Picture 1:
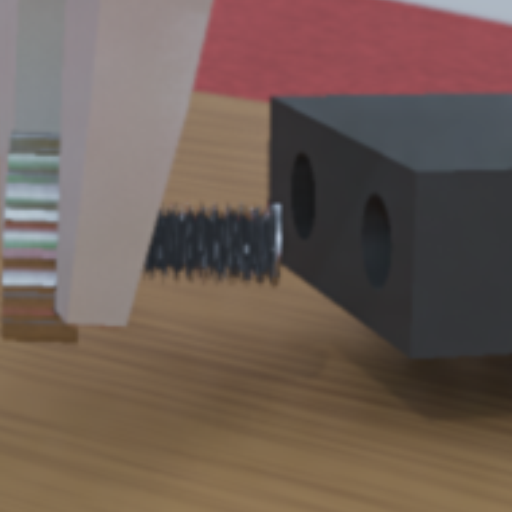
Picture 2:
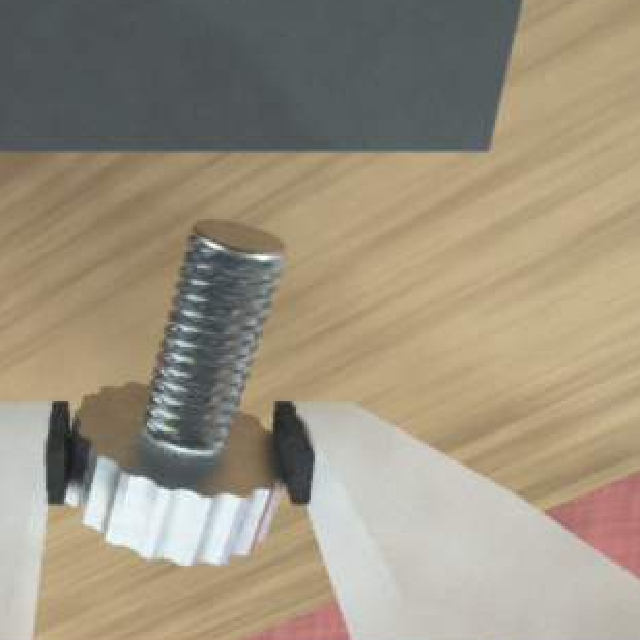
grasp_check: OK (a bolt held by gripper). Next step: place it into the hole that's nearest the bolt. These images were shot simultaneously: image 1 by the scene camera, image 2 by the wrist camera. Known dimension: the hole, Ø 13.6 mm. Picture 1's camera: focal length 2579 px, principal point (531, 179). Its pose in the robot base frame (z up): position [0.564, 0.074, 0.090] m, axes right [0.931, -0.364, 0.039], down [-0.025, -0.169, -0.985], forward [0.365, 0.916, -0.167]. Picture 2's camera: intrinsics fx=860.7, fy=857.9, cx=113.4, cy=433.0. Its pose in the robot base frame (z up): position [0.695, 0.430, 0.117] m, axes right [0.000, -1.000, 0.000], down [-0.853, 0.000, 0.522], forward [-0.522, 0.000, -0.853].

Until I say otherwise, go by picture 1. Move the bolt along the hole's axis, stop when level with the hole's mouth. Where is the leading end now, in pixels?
(366, 242)
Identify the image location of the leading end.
(279, 245)
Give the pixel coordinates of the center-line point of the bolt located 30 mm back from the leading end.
(60, 237)
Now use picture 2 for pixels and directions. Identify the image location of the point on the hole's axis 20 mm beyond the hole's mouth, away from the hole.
(274, 297)
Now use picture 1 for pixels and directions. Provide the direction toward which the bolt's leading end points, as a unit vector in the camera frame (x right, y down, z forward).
[0.98, 0.04, 0.17]
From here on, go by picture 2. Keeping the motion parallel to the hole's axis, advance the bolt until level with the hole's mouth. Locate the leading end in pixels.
(249, 120)
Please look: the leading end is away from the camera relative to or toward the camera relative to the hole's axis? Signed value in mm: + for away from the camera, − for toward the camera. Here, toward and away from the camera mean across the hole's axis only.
0.3
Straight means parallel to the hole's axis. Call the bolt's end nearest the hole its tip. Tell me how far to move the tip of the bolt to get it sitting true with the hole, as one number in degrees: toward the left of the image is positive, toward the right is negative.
11°
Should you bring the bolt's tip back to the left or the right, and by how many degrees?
The left, 11°
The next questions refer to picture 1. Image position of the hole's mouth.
(376, 241)
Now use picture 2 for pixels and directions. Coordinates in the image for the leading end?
(240, 235)
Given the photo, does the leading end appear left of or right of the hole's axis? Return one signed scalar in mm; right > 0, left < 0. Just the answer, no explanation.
-4.7
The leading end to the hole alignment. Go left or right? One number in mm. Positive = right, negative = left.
4.7
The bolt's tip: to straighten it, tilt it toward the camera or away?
Toward, by 4°.
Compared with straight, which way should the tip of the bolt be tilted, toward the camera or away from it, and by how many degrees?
Toward the camera, 4°
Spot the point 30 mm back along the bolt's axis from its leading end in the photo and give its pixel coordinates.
(177, 452)
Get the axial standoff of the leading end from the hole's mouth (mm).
12.7 mm
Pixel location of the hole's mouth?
(293, 122)
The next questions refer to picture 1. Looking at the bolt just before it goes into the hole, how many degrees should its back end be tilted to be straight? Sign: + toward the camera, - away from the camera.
+11°
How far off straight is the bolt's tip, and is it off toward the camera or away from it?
11°, toward the camera
